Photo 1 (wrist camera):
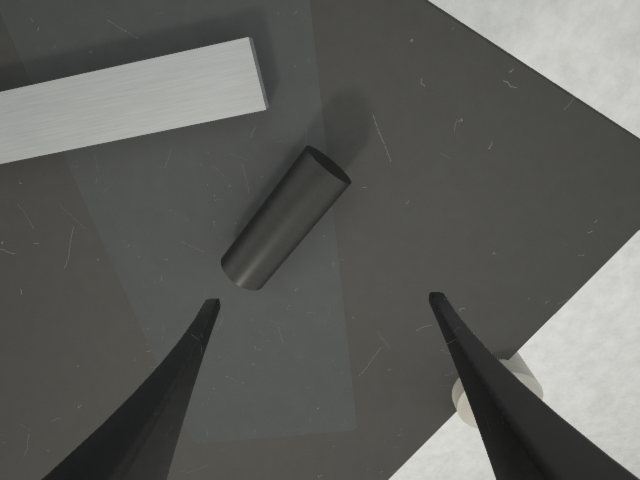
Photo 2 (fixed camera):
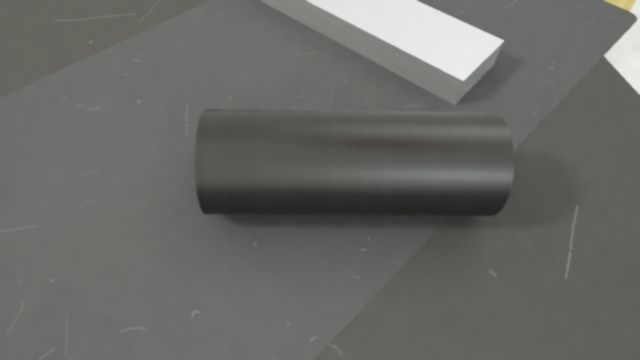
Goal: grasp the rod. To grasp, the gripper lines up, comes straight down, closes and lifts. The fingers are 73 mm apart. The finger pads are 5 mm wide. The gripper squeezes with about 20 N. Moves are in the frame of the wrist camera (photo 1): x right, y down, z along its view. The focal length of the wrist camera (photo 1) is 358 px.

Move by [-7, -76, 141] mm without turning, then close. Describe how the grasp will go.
It slips out as the fingers close.

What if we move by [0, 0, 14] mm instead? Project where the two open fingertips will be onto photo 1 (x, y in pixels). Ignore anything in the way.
[230, 296] and [417, 290]

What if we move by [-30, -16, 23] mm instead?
[163, 253] and [339, 248]

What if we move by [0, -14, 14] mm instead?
[230, 260] and [418, 255]

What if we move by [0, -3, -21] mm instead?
[199, 306] and [450, 298]

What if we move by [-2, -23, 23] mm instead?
[229, 237] and [406, 232]

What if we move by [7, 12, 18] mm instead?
[251, 324] and [433, 319]

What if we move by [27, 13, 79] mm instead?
[305, 300] and [433, 296]

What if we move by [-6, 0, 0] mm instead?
[202, 302] and [411, 296]
